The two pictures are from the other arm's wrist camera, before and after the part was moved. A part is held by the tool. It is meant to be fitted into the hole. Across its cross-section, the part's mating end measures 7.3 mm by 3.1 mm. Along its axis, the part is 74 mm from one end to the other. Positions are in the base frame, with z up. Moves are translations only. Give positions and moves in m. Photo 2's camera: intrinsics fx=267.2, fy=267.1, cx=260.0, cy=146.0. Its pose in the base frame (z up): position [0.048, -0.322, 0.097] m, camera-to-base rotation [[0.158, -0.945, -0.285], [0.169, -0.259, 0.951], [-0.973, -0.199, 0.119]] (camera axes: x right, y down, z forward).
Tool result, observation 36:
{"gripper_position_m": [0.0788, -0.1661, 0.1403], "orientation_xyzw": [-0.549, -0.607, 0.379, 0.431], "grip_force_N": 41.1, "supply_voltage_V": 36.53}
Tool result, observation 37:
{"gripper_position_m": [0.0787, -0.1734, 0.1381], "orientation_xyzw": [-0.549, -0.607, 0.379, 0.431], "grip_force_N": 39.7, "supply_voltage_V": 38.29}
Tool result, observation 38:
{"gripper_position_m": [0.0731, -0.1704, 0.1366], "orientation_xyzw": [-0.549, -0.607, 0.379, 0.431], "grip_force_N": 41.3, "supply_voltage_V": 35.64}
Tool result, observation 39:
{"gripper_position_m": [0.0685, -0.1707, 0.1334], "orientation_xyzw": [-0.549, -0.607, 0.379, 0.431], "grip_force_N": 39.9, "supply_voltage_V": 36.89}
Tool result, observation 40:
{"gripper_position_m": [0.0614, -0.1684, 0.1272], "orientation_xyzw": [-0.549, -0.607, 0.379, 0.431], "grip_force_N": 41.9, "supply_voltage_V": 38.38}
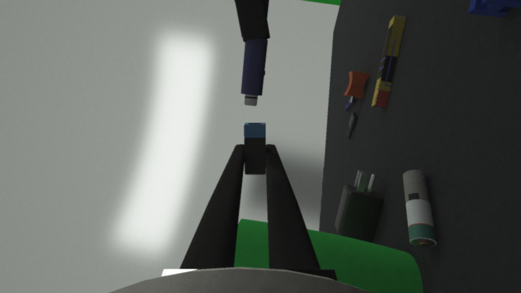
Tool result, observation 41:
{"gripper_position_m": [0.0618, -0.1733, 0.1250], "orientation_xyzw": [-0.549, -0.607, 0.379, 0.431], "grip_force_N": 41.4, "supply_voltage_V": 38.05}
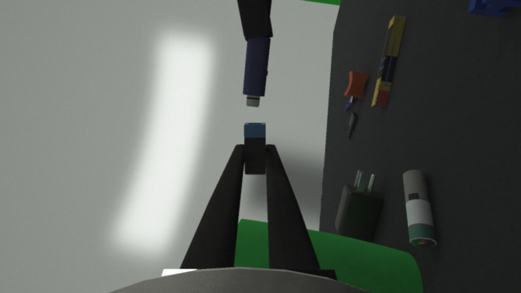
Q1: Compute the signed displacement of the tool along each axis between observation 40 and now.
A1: [0.0004, -0.0049, -0.0022]
